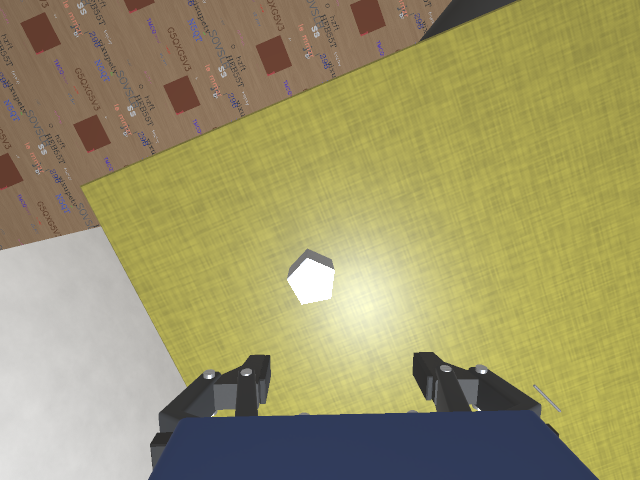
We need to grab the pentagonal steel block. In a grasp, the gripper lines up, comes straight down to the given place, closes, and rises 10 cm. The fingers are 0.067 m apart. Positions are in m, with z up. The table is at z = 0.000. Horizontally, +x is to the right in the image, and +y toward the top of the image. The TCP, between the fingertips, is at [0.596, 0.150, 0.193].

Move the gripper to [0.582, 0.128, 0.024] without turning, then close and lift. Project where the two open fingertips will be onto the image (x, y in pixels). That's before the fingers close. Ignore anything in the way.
[276, 291] and [345, 291]

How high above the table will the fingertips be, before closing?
0.024 m

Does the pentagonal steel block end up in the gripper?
Yes

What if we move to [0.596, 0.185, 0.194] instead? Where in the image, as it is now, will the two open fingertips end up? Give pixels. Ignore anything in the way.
[268, 294] and [417, 292]

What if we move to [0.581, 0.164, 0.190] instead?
[238, 334] and [381, 332]

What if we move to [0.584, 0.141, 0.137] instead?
[262, 331] and [368, 329]

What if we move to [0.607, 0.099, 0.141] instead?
[298, 393] and [402, 391]

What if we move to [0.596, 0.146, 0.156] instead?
[277, 336] and [393, 334]

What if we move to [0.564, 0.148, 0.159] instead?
[220, 337] and [339, 335]

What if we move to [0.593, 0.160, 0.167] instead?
[270, 321] and [394, 319]

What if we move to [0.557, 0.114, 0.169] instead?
[205, 402] and [327, 400]
